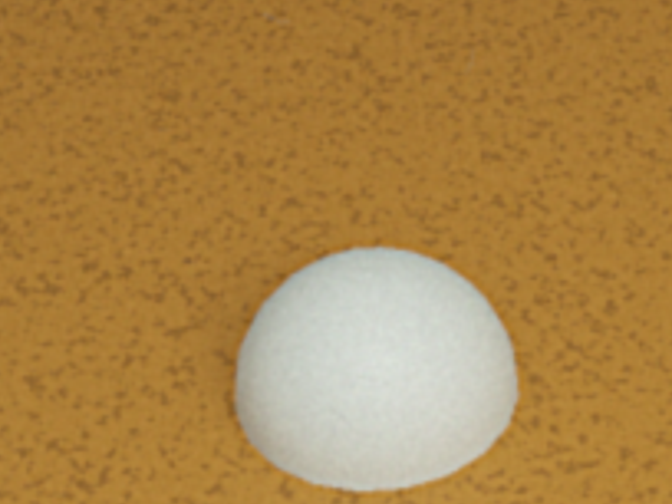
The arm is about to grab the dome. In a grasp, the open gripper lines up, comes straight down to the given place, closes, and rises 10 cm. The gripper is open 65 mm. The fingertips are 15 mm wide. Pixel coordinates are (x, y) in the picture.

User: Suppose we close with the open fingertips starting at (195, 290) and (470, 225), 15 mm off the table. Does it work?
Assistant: No
